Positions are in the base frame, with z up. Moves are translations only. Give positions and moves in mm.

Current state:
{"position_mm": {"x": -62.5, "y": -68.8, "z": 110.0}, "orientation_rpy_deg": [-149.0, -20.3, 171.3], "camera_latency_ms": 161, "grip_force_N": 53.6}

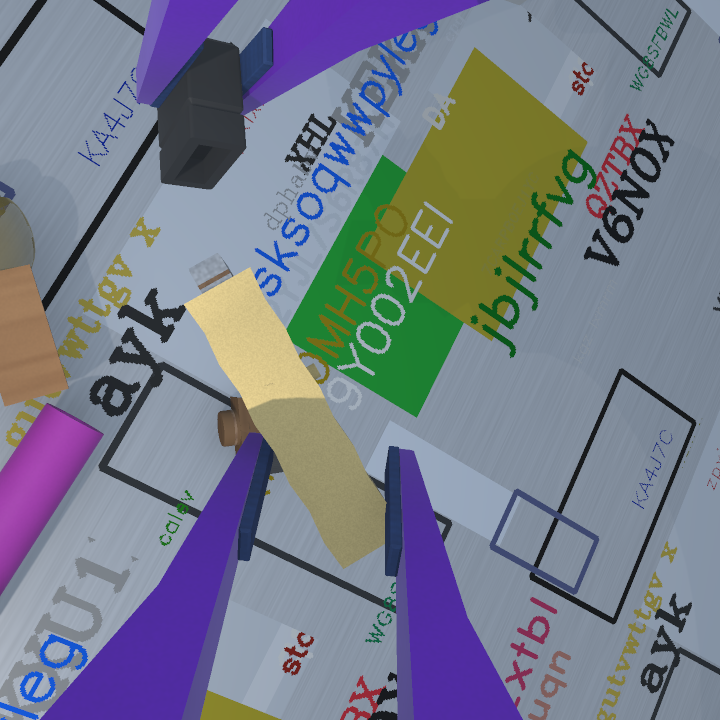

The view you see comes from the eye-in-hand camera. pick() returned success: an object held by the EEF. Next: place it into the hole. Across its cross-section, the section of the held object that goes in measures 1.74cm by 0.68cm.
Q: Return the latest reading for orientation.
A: [-149.0, -20.3, 171.3]
